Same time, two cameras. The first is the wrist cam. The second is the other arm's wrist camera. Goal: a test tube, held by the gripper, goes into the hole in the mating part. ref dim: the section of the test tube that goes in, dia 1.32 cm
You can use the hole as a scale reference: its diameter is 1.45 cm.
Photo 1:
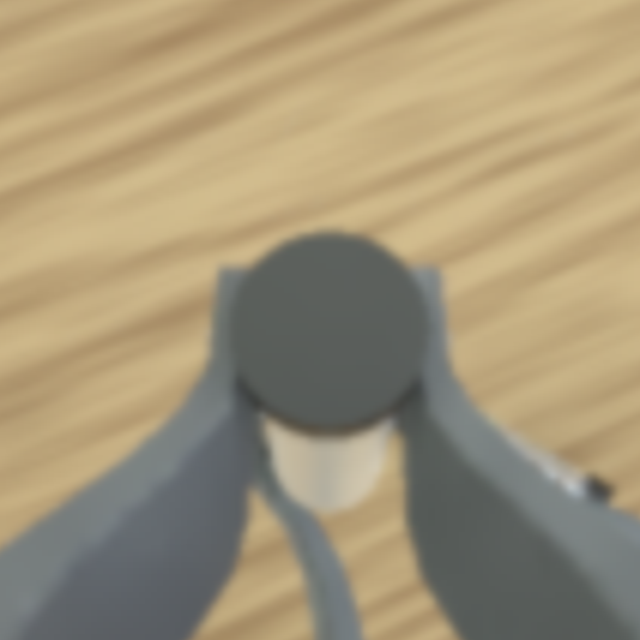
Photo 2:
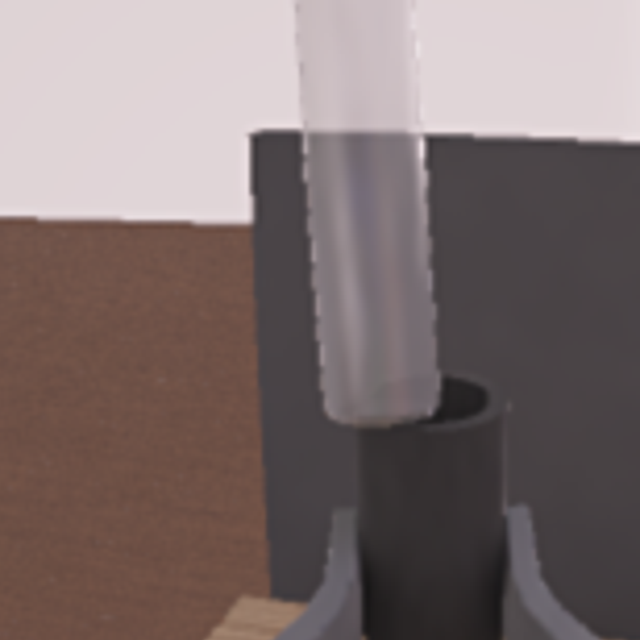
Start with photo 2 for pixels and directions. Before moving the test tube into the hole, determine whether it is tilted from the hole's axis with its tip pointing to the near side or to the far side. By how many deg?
Near side, 9 deg

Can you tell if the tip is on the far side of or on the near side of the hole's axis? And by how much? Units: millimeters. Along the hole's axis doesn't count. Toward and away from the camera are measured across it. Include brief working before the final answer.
Tip at (382, 411), hole at (430, 398)
Gap along the axis ≈ 1.1 mm
Pushed straight in, it lands at (382, 420)
Its miss has a component of 21.1 px to the near side
Scale that way ≈ 3.44 px/mm
Offset = 21.1 / 3.44 = 6.1 mm
So: Near side, 6.1 mm
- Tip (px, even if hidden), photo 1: (327, 460)
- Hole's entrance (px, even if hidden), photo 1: (331, 394)
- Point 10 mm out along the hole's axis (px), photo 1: (343, 390)
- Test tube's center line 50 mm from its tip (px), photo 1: (328, 399)
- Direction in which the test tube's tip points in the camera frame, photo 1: [0.01, 0.33, 0.94]
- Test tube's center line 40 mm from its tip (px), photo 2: (357, 60)
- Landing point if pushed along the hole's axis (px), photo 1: (326, 460)

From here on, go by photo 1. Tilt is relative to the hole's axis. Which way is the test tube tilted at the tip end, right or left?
Right

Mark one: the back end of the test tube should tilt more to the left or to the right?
right

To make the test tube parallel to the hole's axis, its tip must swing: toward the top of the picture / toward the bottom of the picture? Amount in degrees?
Up, 6 deg

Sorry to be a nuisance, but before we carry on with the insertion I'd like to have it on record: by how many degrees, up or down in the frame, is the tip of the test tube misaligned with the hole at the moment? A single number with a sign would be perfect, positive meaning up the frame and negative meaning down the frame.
-6°
